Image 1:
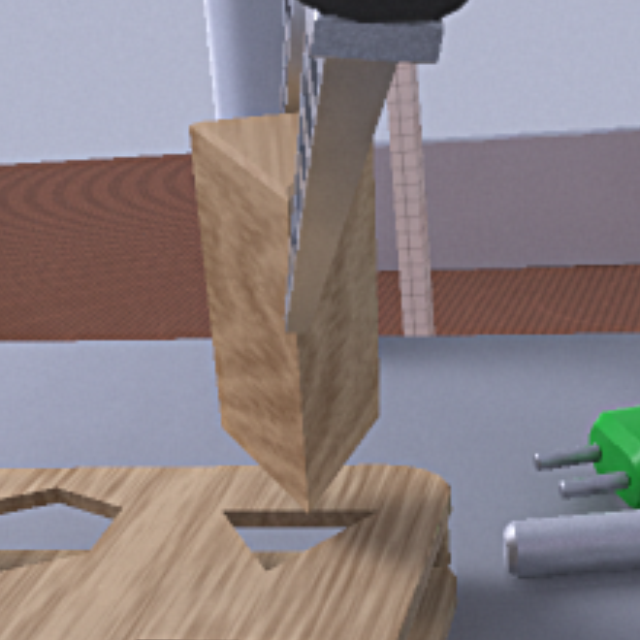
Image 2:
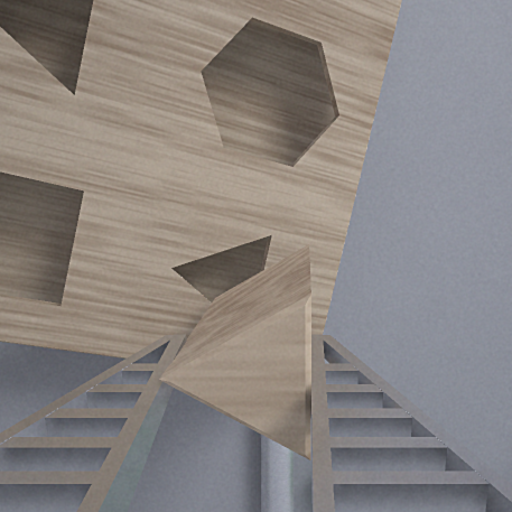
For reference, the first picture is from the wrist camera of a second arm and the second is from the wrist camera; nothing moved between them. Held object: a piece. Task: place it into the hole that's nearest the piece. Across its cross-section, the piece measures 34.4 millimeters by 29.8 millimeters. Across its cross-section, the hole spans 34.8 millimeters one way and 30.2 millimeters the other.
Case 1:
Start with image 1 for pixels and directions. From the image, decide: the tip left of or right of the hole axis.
Right
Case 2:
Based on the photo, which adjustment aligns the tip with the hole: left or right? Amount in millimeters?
Left, 4.7 mm
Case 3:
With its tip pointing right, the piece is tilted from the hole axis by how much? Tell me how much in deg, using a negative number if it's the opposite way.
-1
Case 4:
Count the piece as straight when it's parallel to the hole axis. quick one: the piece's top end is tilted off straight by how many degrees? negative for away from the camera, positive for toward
+19°
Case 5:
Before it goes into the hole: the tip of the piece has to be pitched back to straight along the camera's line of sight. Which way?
Toward the lens
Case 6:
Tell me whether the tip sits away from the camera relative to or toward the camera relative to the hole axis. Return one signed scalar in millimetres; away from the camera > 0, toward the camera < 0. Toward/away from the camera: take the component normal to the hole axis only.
12.3
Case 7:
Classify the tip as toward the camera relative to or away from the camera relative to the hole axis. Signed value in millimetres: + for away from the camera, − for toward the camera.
12.3
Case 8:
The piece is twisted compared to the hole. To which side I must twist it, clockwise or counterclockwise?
Clockwise
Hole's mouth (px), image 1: (288, 530)
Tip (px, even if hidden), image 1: (303, 455)
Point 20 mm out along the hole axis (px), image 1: (279, 441)
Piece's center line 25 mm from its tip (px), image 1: (297, 361)
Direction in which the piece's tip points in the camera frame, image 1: [0.11, 0.72, 0.68]
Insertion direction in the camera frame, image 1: [0.13, 0.91, 0.40]
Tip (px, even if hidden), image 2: (278, 297)
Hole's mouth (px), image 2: (231, 279)
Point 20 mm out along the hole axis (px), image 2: (246, 289)
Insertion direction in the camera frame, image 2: [-0.33, -0.15, 0.93]
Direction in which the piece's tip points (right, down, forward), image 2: [0.00, -0.19, 0.98]
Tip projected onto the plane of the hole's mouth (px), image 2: (268, 291)
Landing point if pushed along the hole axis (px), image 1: (308, 505)
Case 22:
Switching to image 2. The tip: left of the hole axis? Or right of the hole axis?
Right
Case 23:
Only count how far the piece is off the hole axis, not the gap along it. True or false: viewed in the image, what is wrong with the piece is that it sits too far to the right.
True
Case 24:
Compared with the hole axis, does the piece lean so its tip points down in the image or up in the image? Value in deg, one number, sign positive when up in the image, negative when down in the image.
2
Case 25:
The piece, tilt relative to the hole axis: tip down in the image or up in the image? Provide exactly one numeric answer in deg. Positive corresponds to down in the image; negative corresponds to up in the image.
-2
